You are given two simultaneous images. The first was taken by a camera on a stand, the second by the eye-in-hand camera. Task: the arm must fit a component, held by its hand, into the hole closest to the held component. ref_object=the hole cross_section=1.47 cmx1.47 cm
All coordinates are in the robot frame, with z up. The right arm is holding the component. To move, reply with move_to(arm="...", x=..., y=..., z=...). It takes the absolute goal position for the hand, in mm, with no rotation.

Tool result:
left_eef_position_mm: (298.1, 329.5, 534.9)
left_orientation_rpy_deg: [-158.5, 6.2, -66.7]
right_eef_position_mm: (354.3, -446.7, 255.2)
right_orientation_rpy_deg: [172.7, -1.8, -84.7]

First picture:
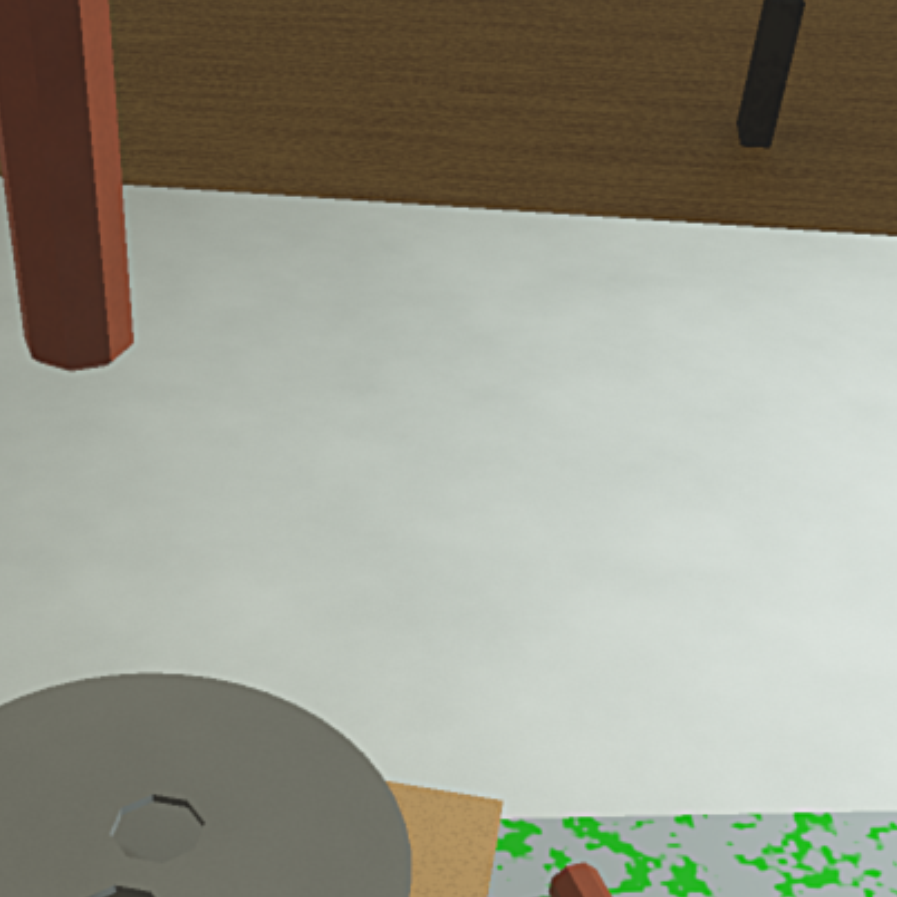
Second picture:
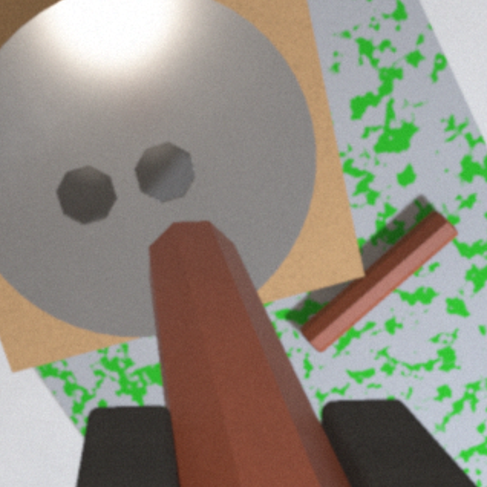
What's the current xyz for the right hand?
(354.3, -446.7, 255.2)
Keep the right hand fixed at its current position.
move_to(arm="right", x=354.3, y=-446.7, z=255.2)
